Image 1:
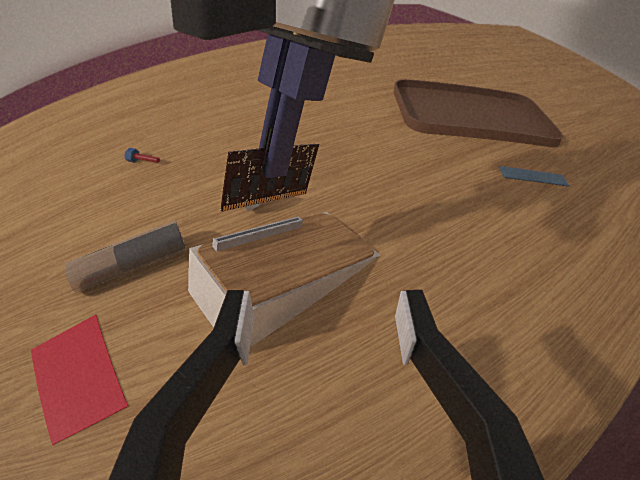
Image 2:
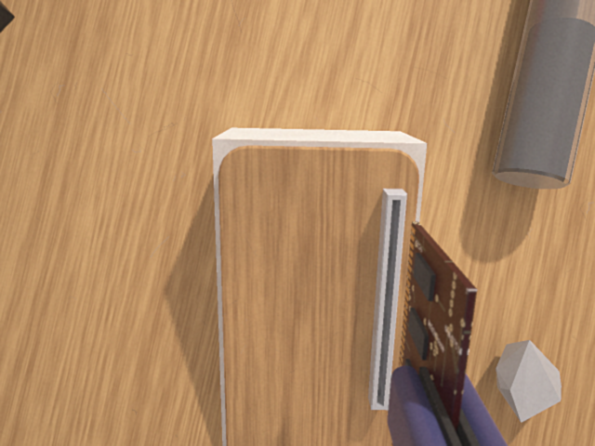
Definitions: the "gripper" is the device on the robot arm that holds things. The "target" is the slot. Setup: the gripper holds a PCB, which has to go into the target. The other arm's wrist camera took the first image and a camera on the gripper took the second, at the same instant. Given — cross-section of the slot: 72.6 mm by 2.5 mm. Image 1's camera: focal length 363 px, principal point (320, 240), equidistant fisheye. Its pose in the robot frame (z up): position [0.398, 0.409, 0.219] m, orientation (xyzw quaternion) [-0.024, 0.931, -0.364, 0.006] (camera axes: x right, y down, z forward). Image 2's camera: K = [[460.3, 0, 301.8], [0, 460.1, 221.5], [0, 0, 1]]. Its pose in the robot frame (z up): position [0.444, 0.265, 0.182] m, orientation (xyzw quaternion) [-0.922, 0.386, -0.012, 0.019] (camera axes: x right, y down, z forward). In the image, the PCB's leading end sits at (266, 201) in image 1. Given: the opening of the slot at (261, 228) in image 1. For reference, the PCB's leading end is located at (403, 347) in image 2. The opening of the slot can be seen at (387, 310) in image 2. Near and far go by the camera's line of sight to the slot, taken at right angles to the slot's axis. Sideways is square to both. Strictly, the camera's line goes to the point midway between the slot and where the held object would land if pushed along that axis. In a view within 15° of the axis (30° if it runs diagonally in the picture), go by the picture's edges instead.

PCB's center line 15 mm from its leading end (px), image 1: (270, 182)
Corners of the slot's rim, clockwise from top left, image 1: (217, 238), (297, 217), (299, 219), (219, 241)
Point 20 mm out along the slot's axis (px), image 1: (266, 204)
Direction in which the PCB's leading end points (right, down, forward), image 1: [-0.25, 0.79, 0.55]
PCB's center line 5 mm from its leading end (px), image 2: (407, 358)
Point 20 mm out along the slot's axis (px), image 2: (400, 343)
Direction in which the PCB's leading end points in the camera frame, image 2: [0.00, -0.28, 0.96]
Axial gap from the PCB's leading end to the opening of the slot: 22.9 mm
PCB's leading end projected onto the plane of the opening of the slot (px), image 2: (387, 309)
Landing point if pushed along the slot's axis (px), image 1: (260, 228)
